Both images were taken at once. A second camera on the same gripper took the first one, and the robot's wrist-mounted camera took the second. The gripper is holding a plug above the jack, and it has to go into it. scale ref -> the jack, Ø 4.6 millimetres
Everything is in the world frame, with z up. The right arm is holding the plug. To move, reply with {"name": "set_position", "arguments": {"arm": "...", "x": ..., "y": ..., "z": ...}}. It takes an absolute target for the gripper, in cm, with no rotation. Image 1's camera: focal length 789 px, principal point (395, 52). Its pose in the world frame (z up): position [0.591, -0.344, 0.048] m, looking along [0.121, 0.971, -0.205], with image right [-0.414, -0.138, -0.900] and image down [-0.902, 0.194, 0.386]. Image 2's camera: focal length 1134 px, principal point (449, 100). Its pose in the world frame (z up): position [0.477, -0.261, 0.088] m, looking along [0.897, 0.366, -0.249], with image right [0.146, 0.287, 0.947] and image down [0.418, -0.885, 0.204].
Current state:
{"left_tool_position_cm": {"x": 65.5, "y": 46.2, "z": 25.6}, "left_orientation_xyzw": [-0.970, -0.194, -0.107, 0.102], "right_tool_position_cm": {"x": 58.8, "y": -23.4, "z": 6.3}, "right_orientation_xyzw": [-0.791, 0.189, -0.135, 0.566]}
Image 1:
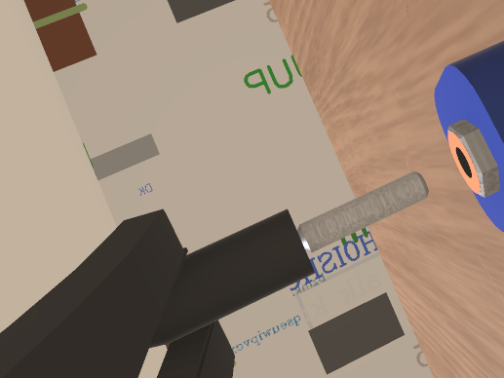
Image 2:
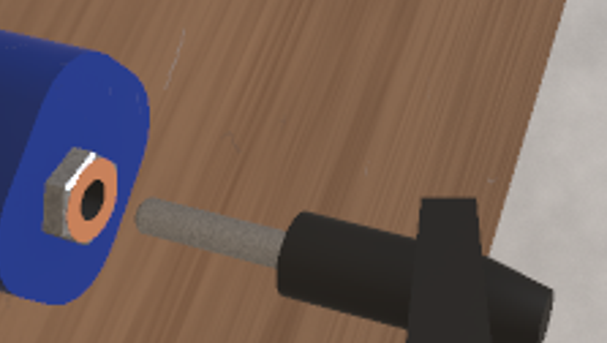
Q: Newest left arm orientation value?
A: [-0.970, -0.194, -0.107, 0.102]

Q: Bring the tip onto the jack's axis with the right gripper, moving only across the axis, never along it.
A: {"name": "set_position", "arguments": {"arm": "right", "x": 58.8, "y": -23.4, "z": 6.3}}
